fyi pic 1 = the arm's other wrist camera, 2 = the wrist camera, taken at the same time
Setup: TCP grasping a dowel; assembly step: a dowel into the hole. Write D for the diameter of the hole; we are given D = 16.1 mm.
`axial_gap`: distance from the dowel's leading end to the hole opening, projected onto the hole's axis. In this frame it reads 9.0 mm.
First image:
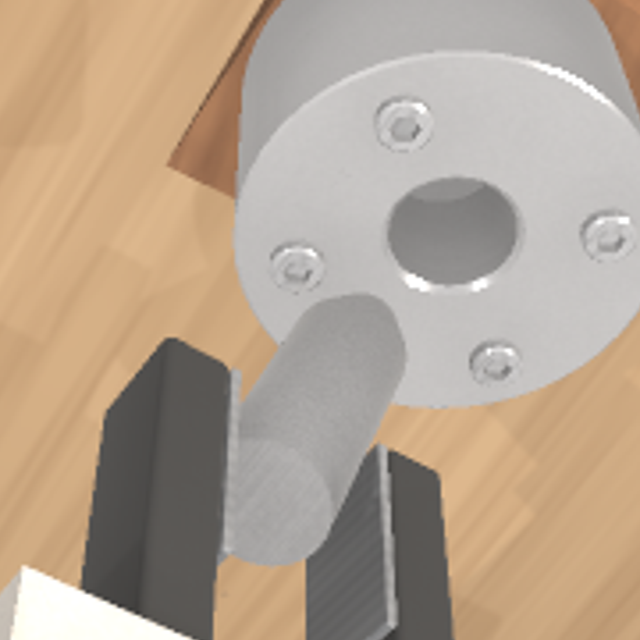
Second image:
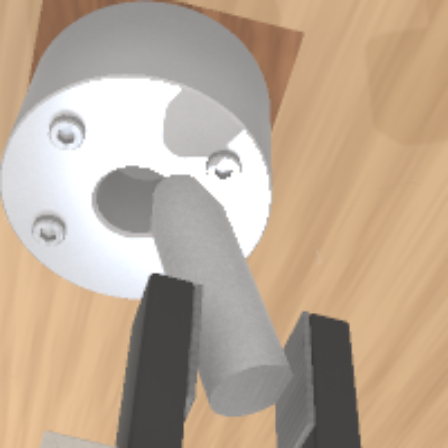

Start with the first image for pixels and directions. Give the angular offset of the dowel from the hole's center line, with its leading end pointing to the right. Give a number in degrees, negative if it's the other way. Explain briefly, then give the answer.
Leading end at x=363, y=325
30 mm back along its center line: x=301, y=435
If it were straight, that would be at x=371, y=503
The difference has a component of 62.2 px to the left
At about 9.61 px/mm, that's 62.2 / 9.61 = 6.5 mm
Its tail end leans asin(6.5 / 30) = 13° that way, so its leading end points to the right
Final answer: 13

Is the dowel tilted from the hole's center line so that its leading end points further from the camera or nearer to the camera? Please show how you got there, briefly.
Leading end at x=363, y=325
30 mm back along its center line: x=301, y=435
If it were straight, that would be at x=371, y=503
The difference has a component of 60.8 px nearer to the camera
At about 6.93 px/mm, that's 60.8 / 6.93 = 8.8 mm
Its tail end leans asin(8.8 / 30) = 17° that way, so its leading end points further from the camera
Final answer: Further

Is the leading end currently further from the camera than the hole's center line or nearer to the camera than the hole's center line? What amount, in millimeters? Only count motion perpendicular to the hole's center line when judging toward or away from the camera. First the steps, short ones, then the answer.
The first image: leading end at x=363, y=325, hole at x=453, y=237
The second image: leading end at x=176, y=190, hole at x=136, y=203
Let g be the gap along the axis, d the offset away from the first image's camera, and s the offset to the right in the first image
s ≈ -11.9 mm
In the first image it looks 9.0 mm out along the axis: 0.58 g + 0.81 d + 0.04 s = 9.0
In the second image it looks -3.6 mm out along the axis: 0.59 g - 0.66 d + 0.45 s = -3.6
Solving: g = 8.9 mm, d = 5.3 mm
Final answer: Further, 5.3 mm
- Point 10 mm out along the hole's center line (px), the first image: x=460, y=286
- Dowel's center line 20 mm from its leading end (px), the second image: x=206, y=271
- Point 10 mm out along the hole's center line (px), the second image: x=130, y=234
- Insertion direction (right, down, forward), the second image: [0.02, -0.62, 0.79]
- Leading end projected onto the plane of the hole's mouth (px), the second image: x=179, y=162
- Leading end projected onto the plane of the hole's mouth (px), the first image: x=360, y=280

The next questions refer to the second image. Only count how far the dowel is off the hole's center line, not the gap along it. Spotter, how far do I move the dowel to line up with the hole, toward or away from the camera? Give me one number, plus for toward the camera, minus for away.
-10.9 mm

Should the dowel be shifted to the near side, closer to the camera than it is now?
No
